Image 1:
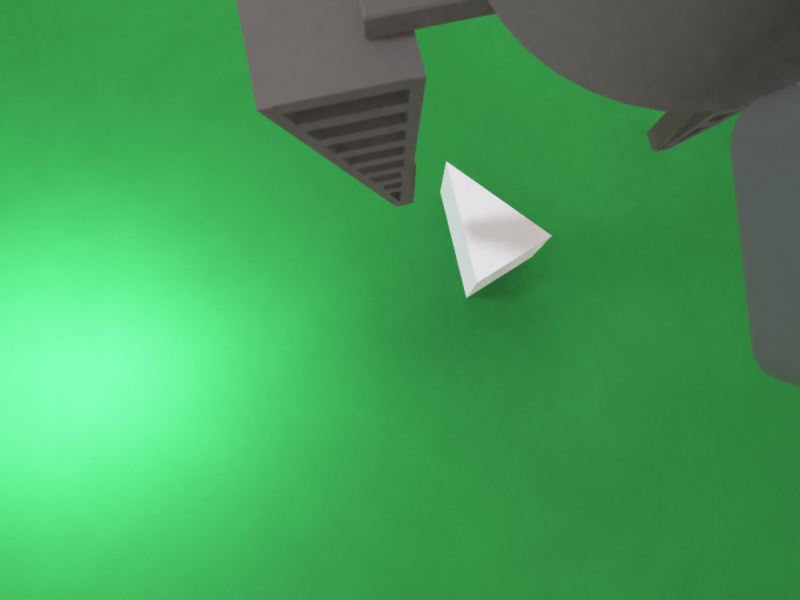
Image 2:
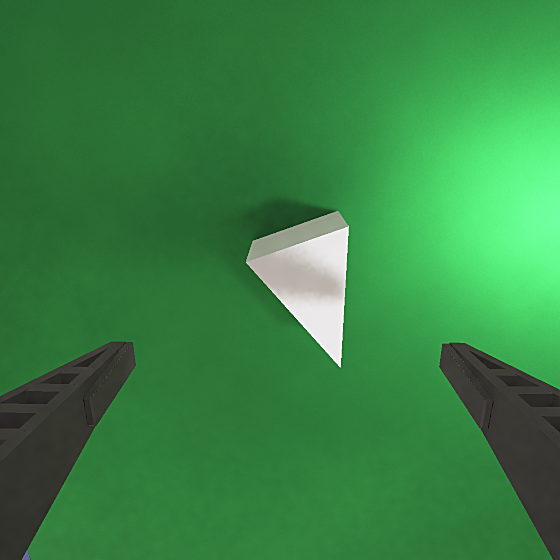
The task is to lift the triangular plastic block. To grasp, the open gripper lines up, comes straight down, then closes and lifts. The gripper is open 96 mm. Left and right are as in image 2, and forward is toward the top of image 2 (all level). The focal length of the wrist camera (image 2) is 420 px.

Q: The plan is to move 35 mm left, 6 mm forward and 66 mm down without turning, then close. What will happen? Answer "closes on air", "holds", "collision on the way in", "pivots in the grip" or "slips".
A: collision on the way in
